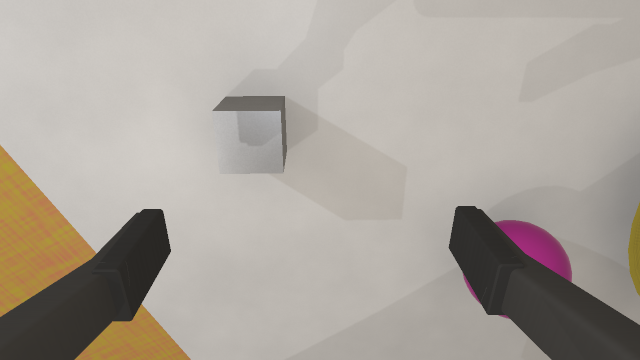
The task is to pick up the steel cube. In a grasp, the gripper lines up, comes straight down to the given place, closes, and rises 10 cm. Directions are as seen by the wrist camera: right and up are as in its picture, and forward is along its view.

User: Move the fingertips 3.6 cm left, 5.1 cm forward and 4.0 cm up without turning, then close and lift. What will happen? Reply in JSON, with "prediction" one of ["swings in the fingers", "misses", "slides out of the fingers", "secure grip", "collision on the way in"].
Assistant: {"prediction": "secure grip"}

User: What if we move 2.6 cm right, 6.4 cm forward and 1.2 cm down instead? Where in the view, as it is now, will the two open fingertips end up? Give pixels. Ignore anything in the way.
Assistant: (265, 236) and (458, 234)

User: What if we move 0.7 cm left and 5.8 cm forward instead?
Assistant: (200, 215) and (399, 213)

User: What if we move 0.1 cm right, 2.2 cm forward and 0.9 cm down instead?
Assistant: (191, 243) and (435, 241)

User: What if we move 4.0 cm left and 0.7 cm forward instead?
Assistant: (70, 228) and (342, 225)

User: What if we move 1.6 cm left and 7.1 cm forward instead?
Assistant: (191, 213) and (378, 211)

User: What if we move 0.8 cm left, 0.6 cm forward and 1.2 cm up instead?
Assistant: (152, 196) and (425, 193)

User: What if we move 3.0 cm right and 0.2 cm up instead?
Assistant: (249, 226) and (531, 223)
